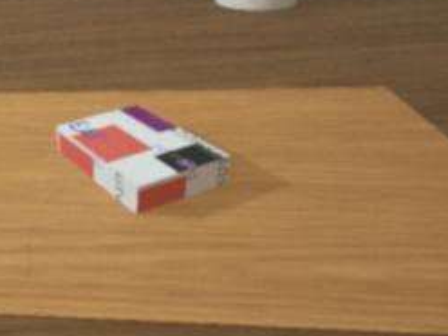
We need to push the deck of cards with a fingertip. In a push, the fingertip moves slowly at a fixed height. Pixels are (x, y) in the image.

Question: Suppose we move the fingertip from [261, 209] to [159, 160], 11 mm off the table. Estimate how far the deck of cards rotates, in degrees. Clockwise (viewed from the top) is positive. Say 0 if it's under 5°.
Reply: 0
